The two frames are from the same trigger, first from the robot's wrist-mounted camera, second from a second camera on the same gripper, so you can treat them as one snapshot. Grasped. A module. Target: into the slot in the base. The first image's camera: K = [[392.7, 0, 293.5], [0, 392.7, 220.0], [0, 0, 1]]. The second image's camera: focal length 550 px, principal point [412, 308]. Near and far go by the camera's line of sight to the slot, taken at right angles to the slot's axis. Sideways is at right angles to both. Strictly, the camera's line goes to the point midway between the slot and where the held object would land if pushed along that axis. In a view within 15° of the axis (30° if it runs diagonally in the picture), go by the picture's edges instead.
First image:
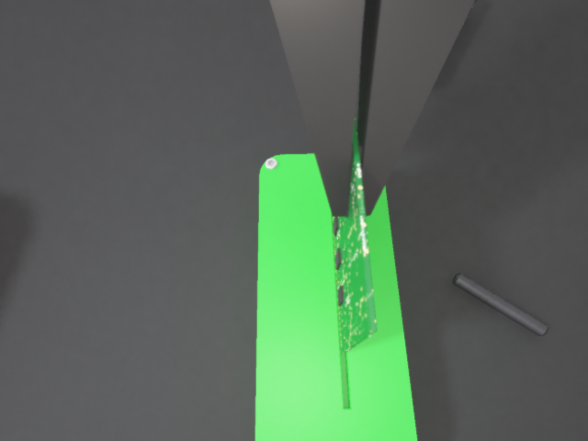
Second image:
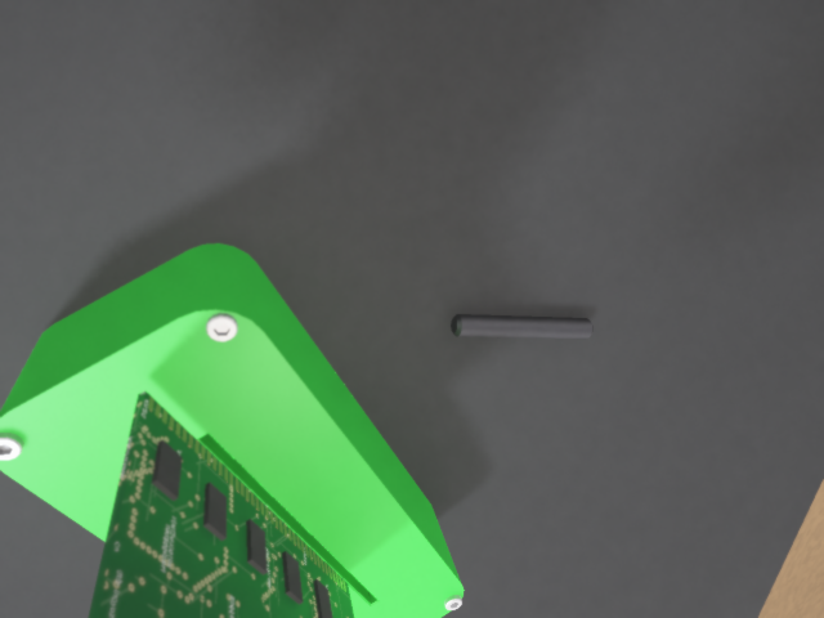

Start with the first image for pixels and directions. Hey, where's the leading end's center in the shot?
[336, 250]
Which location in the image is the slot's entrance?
[339, 295]
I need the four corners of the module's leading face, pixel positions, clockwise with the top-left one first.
[329, 169], [332, 169], [344, 348], [340, 348]
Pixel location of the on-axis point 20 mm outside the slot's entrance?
[345, 283]
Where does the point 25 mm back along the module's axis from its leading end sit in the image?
[342, 228]
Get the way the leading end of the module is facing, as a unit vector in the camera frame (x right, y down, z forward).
[0.00, 0.39, 0.92]
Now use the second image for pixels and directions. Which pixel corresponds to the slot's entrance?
[303, 534]
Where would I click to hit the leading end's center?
[262, 505]
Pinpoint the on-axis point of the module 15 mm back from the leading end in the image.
[265, 562]
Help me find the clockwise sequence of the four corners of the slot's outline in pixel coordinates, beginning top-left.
[201, 443], [211, 438], [376, 599], [369, 603]
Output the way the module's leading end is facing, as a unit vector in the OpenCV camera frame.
[-0.27, -0.49, 0.83]
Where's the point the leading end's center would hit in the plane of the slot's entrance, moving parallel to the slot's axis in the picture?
[261, 496]
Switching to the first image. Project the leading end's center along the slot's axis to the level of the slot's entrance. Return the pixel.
[335, 252]
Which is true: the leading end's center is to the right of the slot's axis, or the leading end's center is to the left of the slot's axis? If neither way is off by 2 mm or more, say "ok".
Left
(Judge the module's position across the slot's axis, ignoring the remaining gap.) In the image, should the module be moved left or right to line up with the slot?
Right
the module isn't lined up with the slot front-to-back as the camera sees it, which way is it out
back, away from the camera
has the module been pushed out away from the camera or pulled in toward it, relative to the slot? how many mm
pushed out away from the camera, 17 mm
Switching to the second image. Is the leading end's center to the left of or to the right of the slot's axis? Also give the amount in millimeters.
Left, 9 mm
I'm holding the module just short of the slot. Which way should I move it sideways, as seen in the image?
Right.
